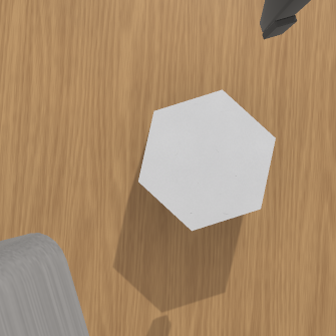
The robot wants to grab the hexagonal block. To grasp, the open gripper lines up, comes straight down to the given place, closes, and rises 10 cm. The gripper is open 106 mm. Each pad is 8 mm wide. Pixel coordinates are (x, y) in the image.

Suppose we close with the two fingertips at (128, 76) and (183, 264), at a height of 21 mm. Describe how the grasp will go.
It slips out as the fingers close.
